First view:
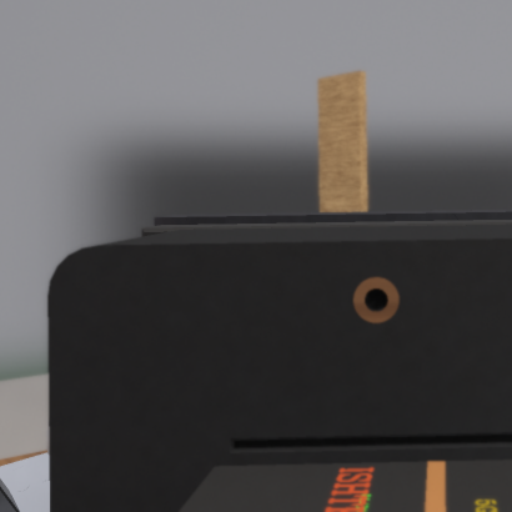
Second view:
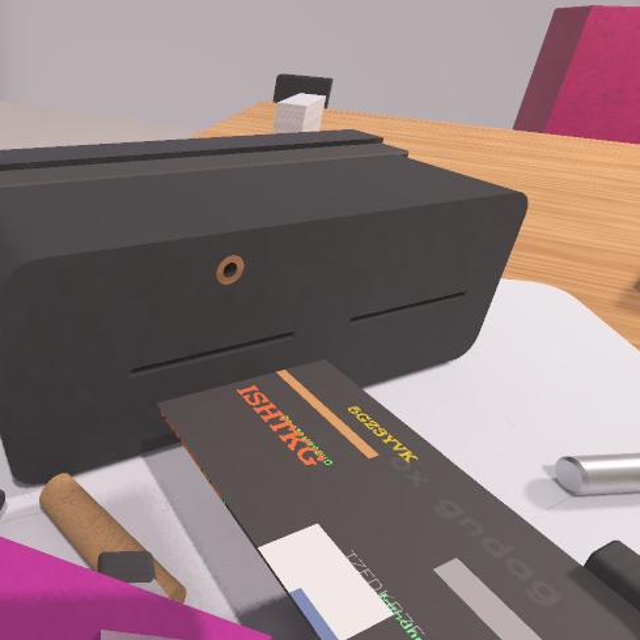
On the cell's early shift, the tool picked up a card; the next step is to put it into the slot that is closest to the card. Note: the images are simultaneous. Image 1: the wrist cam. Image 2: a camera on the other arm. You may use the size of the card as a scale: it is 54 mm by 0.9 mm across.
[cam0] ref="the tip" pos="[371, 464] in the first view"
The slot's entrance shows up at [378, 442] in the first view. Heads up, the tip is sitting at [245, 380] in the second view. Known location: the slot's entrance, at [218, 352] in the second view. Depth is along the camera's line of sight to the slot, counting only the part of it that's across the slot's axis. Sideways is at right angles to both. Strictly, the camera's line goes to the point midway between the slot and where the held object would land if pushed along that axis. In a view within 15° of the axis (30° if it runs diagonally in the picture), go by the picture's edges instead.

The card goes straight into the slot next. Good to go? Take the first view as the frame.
Yes. It's lined up and straight, so guide it straight in.
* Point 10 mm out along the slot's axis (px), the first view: [374, 459]
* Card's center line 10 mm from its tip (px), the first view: [366, 485]
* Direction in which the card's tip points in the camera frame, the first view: [-0.02, 0.01, 1.00]
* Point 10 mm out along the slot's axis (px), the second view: [238, 373]
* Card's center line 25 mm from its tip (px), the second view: [309, 445]
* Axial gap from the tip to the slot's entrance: 14 mm
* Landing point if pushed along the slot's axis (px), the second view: [217, 352]
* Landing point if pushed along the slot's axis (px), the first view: [377, 440]
